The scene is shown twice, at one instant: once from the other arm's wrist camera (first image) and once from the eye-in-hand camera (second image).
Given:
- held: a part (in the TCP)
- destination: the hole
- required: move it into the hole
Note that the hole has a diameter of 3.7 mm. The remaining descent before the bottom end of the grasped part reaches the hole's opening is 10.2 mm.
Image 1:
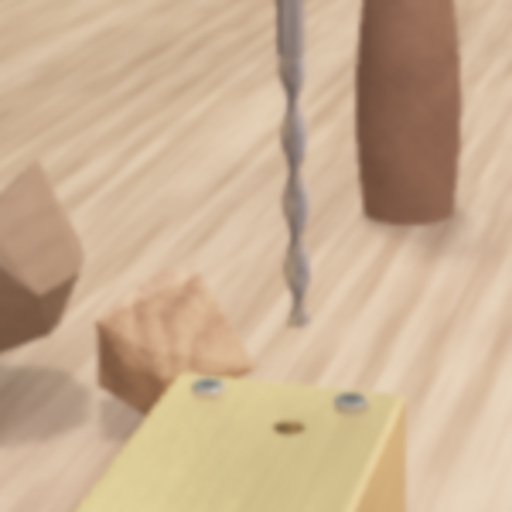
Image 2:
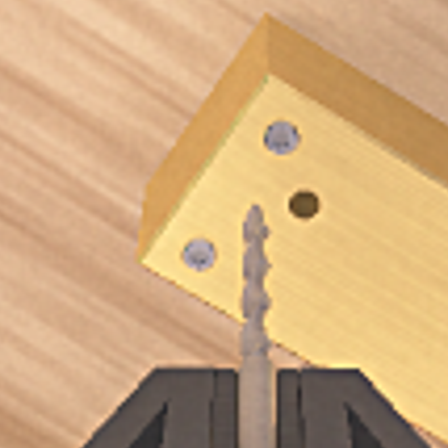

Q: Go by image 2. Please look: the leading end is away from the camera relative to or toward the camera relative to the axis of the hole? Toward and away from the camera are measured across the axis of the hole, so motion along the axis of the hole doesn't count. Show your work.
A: Image 2: leading end at x=257, y=216, hole at x=304, y=204
Image 1: leading end at x=298, y=324, hole at x=288, y=427
Let g be the gap along the axis, d the offset away from image 2's camera, and s the offset to the right in image 2
s ≈ -5.4 mm
In image 2 it looks 0.9 mm out along the axis: 0.42 g + 0.91 d + 0.03 s = 0.9
In image 1 it looks 11.9 mm out along the axis: 0.9 g - 0.15 d - 0.41 s = 11.9
Solving: g = 10.2 mm, d = -3.5 mm
Answer: toward
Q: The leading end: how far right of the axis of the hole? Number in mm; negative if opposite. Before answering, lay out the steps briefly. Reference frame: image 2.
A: Leading end at x=257, y=216, hole at x=304, y=204
Gap along the axis ≈ 10.2 mm
Pushed straight in, it lands at x=256, y=178
Its miss has a component of 46.5 px left
Scale that way ≈ 8.64 px/mm
Offset = 46.5 / 8.64 = 5.4 mm
Answer: -5.4
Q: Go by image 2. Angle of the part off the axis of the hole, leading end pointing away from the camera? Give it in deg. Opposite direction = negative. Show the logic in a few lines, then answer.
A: Leading end at x=257, y=216
30 mm back along its center line: x=257, y=355
If it were straight, that would be at x=259, y=355
The difference has a component of 0.4 px away from the camera
At about 9.56 px/mm, that's 0.4 / 9.56 = 0.0 mm
Its rear end leans asin(0.0 / 30) = 0° that way
Answer: 0
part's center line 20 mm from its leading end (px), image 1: x=294, y=160
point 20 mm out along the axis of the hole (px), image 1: x=284, y=264
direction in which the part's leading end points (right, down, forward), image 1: [0.06, 0.96, 0.29]
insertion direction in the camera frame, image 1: [0.05, 0.95, 0.30]
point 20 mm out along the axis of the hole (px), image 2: x=310, y=285
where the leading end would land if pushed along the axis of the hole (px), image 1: x=300, y=404
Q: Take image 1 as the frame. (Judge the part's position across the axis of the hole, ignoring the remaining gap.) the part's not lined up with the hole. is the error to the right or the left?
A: to the right
